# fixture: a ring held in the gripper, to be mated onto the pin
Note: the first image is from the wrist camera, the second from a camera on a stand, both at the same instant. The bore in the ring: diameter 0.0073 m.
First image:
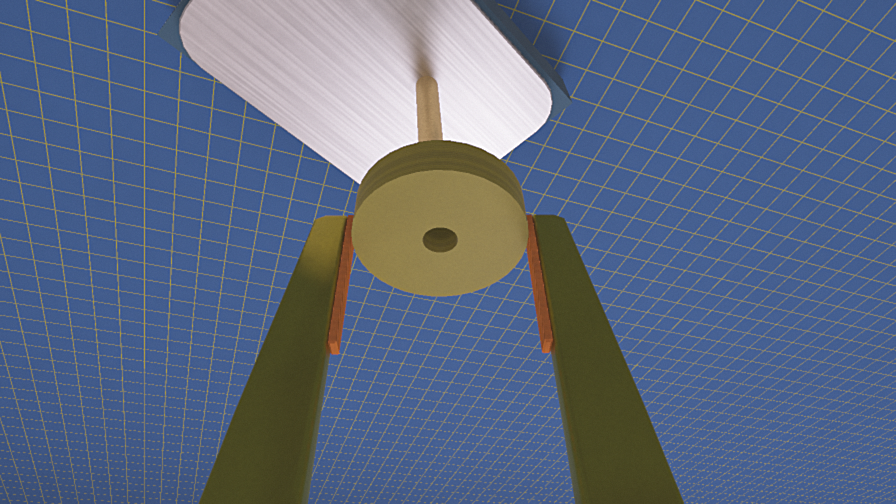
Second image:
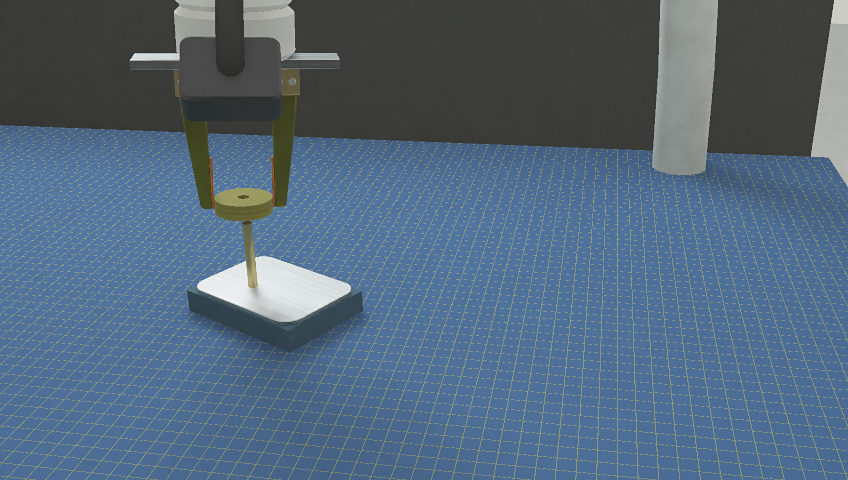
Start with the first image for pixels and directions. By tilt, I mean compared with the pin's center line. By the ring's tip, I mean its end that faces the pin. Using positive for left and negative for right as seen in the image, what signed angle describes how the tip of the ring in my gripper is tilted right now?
-3°
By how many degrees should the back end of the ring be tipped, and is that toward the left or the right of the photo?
3°, toward the right.
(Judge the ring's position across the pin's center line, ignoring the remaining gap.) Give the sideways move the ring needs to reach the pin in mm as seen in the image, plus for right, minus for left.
-1.0 mm
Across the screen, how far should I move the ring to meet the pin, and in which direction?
1.0 mm to the left
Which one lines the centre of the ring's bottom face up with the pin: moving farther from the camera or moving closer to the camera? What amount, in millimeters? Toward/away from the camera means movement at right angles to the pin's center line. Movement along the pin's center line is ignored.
1.1 mm closer
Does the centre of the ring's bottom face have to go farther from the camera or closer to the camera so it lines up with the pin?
Closer
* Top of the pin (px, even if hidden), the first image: (433, 184)
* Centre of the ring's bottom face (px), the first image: (440, 208)
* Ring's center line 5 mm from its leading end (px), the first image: (440, 224)
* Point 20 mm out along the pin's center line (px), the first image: (437, 245)
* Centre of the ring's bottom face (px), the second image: (244, 211)
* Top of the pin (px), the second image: (246, 222)
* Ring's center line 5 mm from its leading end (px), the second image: (243, 204)
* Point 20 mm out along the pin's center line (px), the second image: (243, 193)
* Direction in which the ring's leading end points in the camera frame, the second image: [-0.02, 0.93, 0.36]
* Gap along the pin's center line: 7.4 mm
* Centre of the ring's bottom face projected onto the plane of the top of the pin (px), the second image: (245, 222)
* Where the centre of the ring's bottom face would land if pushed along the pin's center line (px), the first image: (438, 187)
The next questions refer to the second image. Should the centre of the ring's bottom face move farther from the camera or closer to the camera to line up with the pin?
Closer
